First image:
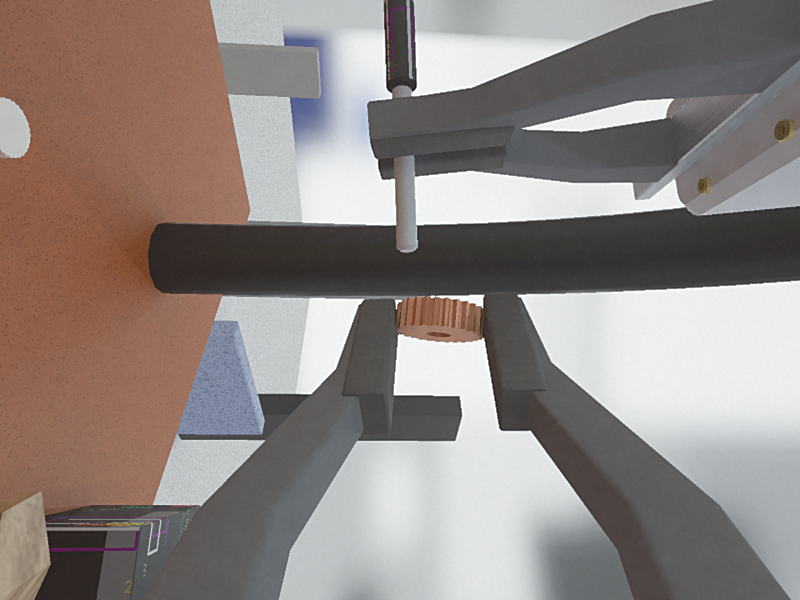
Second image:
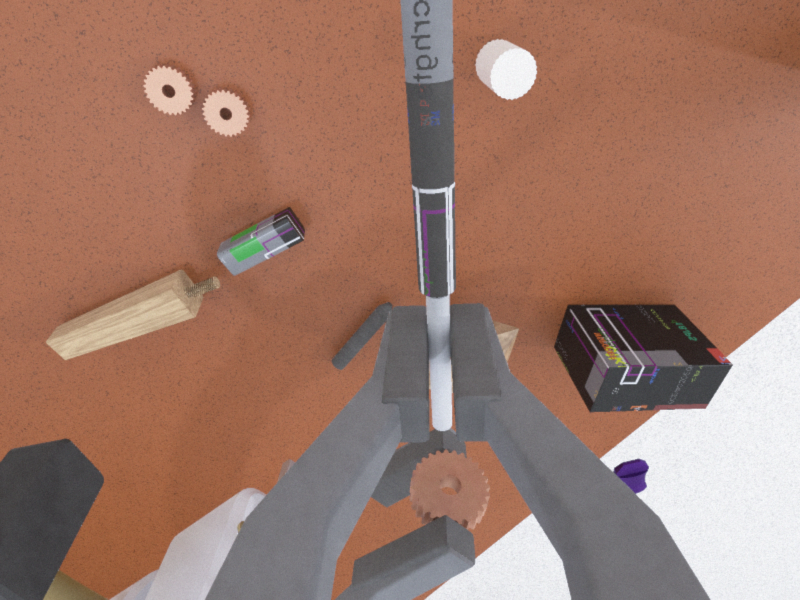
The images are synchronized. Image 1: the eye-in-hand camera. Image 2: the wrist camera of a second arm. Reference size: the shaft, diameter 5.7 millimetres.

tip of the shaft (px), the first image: x=407, y=250
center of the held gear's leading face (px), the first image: x=440, y=308
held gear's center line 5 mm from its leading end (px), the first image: x=439, y=326
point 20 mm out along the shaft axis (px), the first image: x=409, y=324
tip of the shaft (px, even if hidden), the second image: x=442, y=425
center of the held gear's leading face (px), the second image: x=450, y=484
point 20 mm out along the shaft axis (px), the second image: x=444, y=470
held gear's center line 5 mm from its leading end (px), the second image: x=448, y=493
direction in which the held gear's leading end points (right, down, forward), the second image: [0.05, -0.76, -0.65]
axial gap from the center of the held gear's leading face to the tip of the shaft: 15.8 mm
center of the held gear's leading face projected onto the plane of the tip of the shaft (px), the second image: x=449, y=449
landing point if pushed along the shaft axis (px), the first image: x=438, y=250

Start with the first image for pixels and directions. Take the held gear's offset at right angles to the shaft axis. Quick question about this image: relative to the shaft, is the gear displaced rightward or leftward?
It's displaced rightward.

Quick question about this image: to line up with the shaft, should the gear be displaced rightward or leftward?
It should be displaced leftward.

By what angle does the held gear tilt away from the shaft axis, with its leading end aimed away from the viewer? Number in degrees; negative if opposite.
7

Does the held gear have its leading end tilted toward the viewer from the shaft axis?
no

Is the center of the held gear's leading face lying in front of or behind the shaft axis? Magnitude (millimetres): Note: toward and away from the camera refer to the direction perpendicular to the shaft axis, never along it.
1.5 mm behind

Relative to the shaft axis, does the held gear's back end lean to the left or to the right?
left

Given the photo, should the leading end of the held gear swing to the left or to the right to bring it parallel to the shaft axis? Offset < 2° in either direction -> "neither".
left
